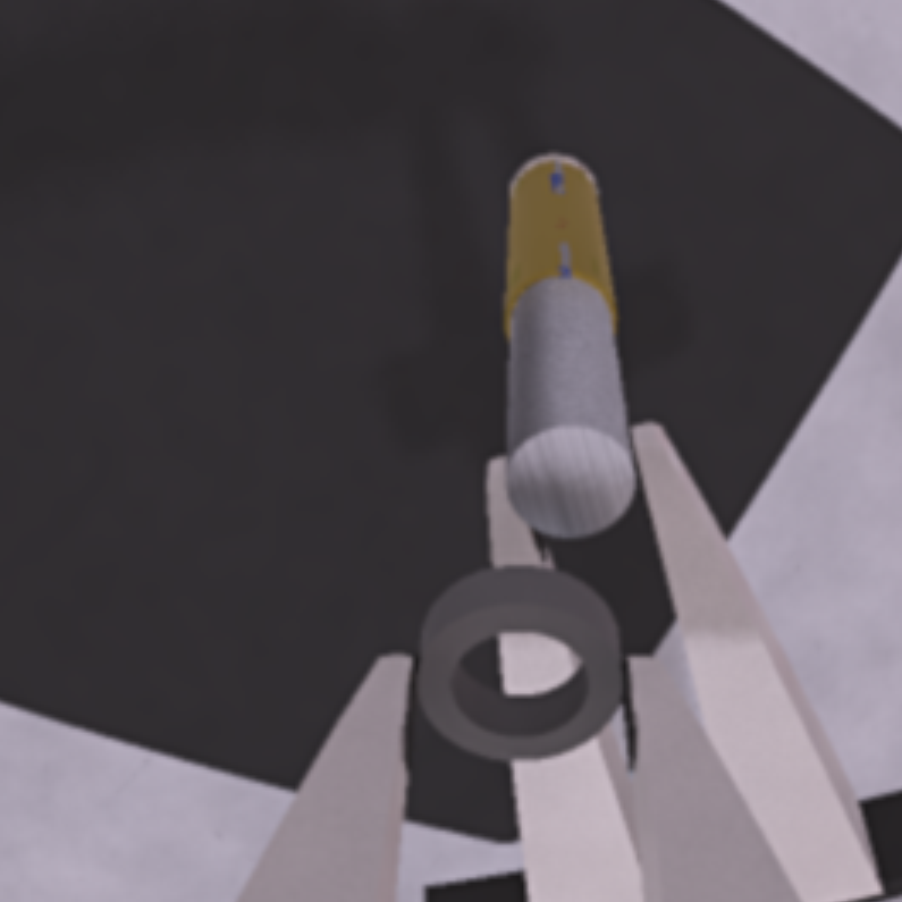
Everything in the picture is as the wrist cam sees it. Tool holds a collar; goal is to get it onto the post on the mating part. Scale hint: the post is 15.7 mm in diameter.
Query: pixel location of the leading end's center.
(520, 644)

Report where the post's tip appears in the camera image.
(570, 483)

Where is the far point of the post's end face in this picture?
(570, 537)

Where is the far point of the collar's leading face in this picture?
(522, 718)

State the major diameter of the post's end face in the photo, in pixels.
129 px

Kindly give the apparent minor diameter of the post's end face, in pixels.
110 px

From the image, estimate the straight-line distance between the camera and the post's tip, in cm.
14.7 cm

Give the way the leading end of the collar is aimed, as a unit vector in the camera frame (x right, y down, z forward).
[-0.03, -0.45, 0.89]

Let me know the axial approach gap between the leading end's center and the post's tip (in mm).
8.3 mm

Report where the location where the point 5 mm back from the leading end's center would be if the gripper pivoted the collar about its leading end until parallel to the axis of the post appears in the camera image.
(520, 670)

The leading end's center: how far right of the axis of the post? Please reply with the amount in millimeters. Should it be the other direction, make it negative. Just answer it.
-6.5

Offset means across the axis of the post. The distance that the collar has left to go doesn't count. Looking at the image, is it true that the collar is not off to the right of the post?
Yes

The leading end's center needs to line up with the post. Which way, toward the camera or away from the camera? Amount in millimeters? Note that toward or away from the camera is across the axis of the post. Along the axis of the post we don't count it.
toward, 18.1 mm

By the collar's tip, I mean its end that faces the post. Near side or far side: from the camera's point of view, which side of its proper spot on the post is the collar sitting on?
Far side

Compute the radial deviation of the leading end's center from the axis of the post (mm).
19.2 mm
